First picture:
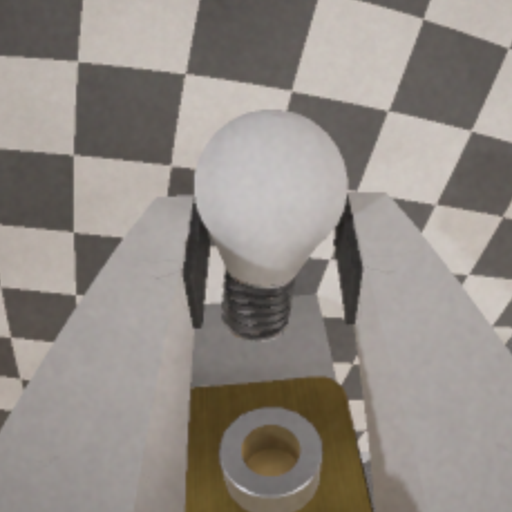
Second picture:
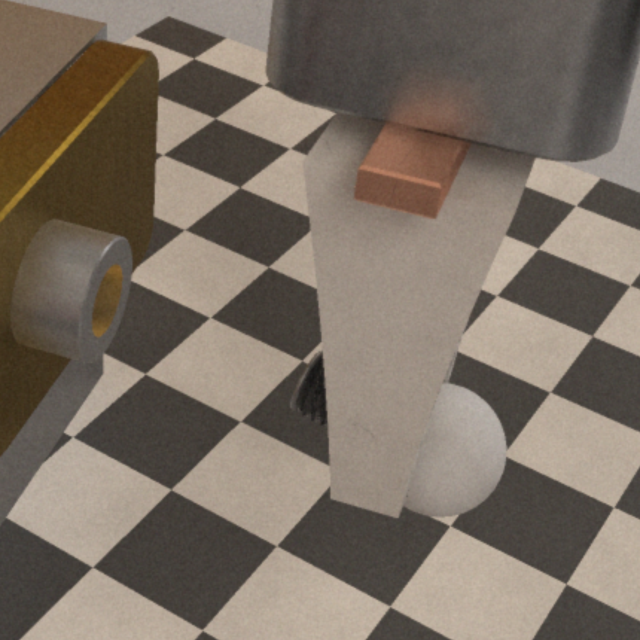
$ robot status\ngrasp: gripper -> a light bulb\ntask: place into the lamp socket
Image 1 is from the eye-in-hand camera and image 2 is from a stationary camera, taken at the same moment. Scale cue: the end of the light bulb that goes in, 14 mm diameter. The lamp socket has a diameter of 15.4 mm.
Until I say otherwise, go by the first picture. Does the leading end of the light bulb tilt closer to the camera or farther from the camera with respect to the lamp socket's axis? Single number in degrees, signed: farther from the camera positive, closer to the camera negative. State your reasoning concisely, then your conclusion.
If it were straight, the light bulb would be seen about 41° from end-on
It's seen about 50° from end-on
Its tail end leans 50 - 41 = 9° farther from the camera, so its leading end points closer to the camera
=> -9
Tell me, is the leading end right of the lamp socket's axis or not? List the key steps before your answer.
Leading end at (254, 321), lamp socket at (270, 450)
Gap along the axis ≈ 42.8 mm
Pushed straight in, it lands at (262, 425)
Its miss has a component of 6.7 px left
Scale that way ≈ 3.81 px/mm
Offset = 6.7 / 3.81 = 1.8 mm
=> no
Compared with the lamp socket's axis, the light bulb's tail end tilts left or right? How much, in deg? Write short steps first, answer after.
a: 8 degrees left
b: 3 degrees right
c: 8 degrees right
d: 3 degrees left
Leading end at (254, 321)
30 mm back along its center line: (270, 186)
If it were straight, that would be at (247, 200)
The difference has a component of 24.7 px right
At about 5.96 px/mm, that's 24.7 / 5.96 = 4.1 mm
Its tail end leans asin(4.1 / 30) = 8° that way, so its leading end points left
=> c
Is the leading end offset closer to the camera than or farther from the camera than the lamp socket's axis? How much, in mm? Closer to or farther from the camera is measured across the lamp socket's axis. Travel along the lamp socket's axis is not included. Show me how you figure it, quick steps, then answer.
The first picture: leading end at (254, 321), lamp socket at (270, 450)
The second picture: leading end at (305, 379), lamp socket at (107, 300)
Let g be the gap along the axis, d the offset away from the first picture's camera, and s the offset to the right in the first picture
s ≈ -1.8 mm
In the first picture it looks 26.1 mm out along the axis: 0.45 g + 0.89 d + 0.01 s = 26.1
In the second picture it looks 42.6 mm out along the axis: 0.95 g + 0.19 d - 0.25 s = 42.6
Solving: g = 42.8 mm, d = 7.7 mm
=> farther, 7.7 mm
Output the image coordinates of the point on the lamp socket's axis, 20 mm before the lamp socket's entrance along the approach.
(268, 410)
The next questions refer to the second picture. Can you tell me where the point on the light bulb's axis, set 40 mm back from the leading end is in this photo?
(484, 473)
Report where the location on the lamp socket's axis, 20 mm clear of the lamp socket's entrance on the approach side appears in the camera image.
(199, 325)
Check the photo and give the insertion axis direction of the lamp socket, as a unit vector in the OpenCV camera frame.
[-0.95, -0.24, 0.20]
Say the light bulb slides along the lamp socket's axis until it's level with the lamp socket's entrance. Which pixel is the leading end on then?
(109, 325)
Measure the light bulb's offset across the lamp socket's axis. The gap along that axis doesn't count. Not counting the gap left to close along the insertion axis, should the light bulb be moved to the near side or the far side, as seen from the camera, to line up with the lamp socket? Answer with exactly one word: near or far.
near
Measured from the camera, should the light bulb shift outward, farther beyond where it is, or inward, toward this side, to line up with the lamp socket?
Inward
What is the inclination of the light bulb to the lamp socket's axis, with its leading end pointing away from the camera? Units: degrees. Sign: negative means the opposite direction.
+1
